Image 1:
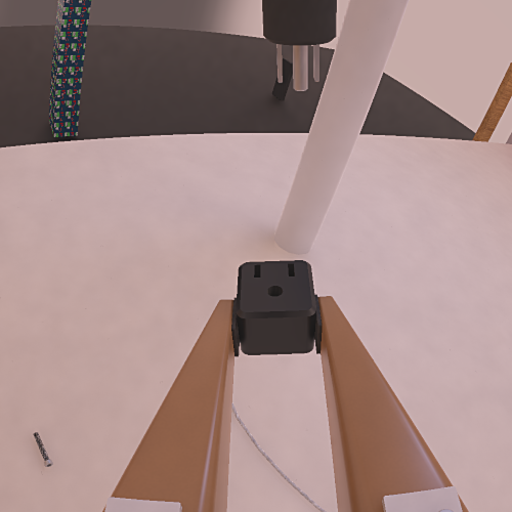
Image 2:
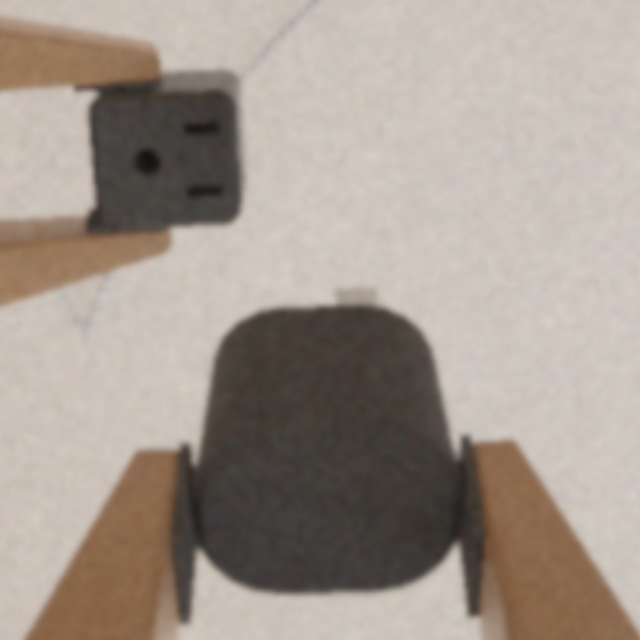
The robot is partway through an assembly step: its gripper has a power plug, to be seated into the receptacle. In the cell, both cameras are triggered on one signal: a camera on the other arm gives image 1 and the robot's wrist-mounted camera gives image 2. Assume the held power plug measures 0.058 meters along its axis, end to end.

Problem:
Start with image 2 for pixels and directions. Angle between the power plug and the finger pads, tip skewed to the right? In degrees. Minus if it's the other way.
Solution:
0
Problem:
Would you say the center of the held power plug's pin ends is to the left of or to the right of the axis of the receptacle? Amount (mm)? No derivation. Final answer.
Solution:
Right, 29 mm
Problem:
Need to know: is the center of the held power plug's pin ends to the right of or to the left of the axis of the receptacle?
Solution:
Right
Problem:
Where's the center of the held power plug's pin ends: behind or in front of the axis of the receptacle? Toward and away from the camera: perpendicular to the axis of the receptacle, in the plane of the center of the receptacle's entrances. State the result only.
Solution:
Behind
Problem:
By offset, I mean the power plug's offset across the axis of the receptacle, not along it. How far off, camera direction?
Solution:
6 mm too far from the camera.
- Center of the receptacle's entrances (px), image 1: [274, 279]
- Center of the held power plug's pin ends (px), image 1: [299, 84]
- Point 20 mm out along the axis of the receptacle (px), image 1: [273, 236]
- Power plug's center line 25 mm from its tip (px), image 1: [298, 12]
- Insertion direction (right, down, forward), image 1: [0.04, 0.77, 0.63]
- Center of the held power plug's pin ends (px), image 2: [322, 330]
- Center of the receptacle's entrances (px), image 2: [177, 161]
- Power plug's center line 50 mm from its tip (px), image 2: [326, 486]
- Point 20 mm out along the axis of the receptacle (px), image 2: [167, 189]
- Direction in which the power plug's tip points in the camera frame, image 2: [0.05, -0.36, 0.93]
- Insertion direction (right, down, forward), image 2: [0.05, -0.36, 0.93]
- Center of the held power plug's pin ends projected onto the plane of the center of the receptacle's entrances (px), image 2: [319, 209]
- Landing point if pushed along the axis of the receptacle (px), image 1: [299, 233]
